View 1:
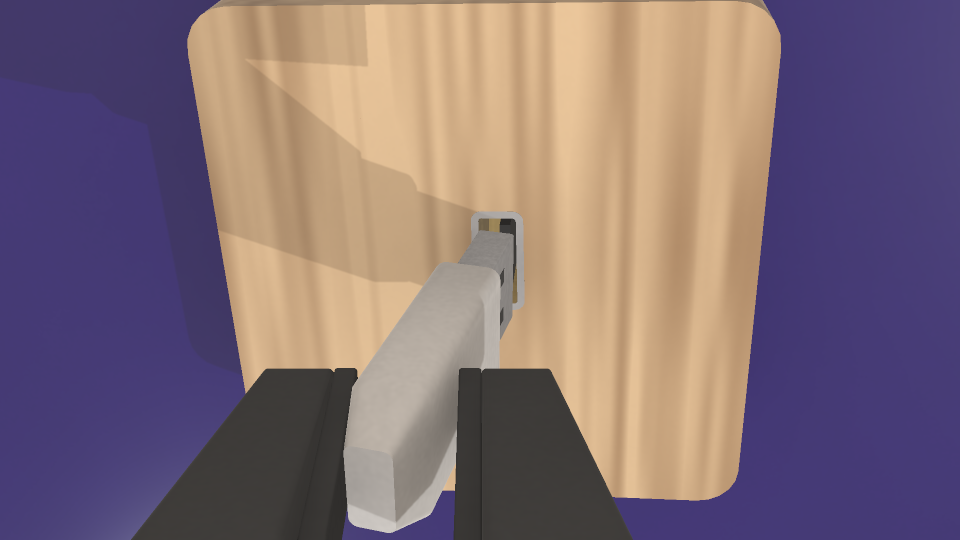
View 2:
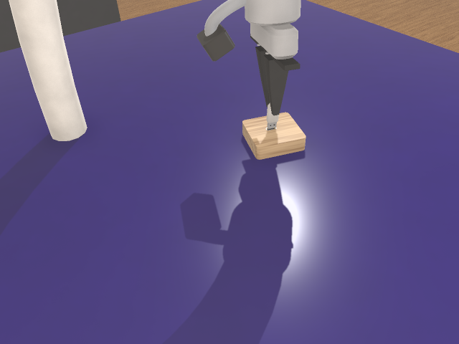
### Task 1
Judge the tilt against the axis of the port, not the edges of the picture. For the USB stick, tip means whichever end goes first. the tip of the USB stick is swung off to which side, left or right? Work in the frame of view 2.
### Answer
left
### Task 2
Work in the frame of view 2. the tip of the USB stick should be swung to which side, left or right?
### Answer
right
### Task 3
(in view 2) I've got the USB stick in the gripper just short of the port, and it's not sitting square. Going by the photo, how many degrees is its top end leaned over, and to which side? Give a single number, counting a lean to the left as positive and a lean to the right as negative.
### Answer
-2.9°
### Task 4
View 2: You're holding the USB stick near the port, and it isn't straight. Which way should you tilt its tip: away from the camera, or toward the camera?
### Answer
toward
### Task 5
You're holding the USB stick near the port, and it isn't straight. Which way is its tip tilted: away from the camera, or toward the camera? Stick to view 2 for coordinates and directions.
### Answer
away
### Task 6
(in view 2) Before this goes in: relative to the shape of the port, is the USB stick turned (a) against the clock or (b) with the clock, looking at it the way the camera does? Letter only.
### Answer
b
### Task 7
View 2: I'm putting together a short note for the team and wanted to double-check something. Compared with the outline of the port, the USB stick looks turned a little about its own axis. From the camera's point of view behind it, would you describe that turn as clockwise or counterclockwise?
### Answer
Clockwise
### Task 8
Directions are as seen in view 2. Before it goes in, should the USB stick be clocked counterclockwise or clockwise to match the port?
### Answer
counterclockwise
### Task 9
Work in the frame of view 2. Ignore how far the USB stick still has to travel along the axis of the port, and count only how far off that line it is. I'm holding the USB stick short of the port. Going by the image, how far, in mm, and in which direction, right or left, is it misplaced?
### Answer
1 mm, right
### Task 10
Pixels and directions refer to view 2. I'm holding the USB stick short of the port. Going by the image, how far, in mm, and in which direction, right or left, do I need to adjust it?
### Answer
1 mm, left
